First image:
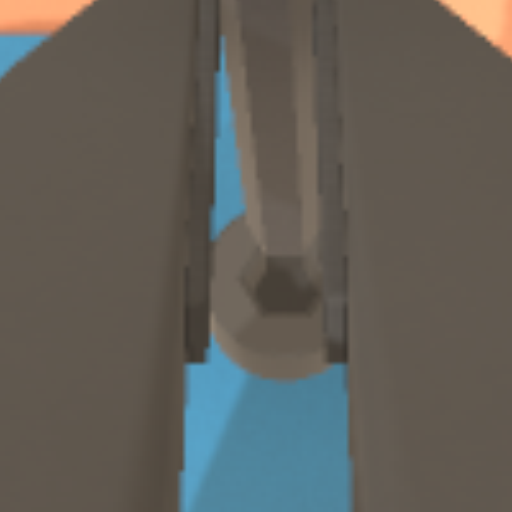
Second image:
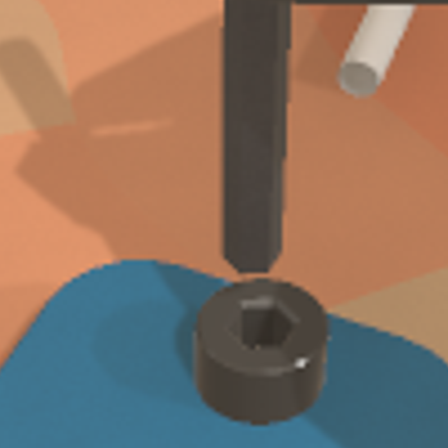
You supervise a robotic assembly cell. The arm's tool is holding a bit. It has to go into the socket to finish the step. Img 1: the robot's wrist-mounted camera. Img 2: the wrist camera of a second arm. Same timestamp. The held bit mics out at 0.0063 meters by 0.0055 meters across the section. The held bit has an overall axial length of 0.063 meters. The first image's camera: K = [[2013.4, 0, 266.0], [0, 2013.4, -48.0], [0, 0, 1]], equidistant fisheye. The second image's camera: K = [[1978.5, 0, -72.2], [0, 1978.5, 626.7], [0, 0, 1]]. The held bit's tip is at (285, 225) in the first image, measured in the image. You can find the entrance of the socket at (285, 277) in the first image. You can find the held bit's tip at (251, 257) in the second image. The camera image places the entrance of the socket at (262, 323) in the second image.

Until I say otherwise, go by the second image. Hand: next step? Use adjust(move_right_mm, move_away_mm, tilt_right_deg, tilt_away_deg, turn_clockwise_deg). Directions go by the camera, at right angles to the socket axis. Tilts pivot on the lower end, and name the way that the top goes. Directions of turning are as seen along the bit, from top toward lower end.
adjust(1.6, -0.5, 1, 2, 0)
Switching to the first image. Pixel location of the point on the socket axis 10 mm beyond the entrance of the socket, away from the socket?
(287, 242)
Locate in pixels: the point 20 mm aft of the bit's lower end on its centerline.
(277, 137)
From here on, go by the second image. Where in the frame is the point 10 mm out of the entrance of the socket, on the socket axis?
(266, 256)
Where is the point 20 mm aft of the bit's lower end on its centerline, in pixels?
(254, 111)
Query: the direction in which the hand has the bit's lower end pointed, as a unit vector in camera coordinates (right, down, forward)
[0.12, 0.55, 0.83]
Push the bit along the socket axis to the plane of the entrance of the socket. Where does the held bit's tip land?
(247, 319)
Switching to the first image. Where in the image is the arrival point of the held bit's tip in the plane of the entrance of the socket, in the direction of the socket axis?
(284, 259)
